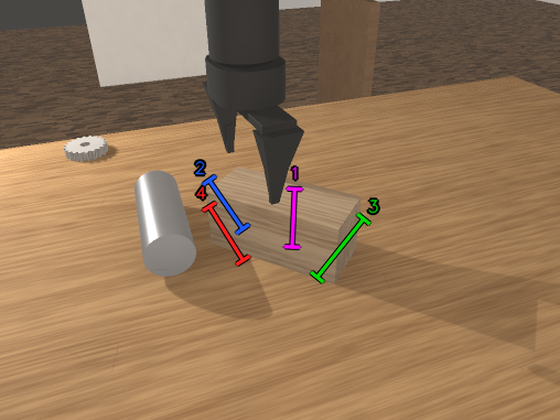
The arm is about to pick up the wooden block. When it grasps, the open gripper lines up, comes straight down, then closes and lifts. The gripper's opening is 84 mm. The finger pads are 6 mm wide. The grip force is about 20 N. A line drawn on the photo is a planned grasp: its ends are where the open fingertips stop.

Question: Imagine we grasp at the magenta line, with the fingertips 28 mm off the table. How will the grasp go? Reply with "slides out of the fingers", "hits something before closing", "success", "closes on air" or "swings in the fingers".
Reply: success
